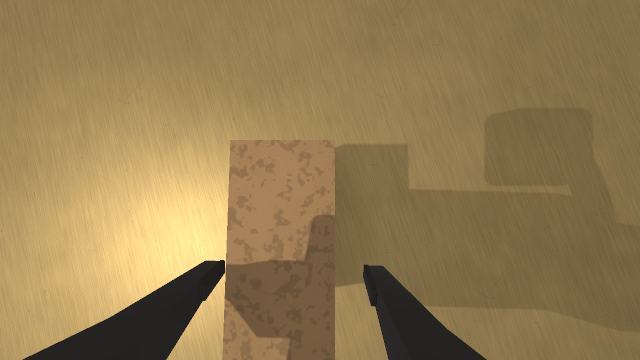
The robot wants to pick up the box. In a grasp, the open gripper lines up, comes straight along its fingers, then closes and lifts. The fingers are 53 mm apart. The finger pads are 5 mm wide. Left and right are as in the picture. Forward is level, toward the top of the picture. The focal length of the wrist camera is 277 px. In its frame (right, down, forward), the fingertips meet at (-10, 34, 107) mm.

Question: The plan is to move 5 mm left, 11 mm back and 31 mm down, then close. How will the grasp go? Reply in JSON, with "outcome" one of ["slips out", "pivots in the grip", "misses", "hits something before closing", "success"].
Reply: {"outcome": "success"}

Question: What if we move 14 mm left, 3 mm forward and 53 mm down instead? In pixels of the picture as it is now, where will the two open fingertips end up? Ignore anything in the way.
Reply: (233, 241) and (325, 244)

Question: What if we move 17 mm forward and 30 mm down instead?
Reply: (247, 217) and (353, 220)

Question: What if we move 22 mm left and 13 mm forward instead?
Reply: (168, 231) and (304, 235)

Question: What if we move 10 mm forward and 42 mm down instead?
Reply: (253, 230) and (351, 232)
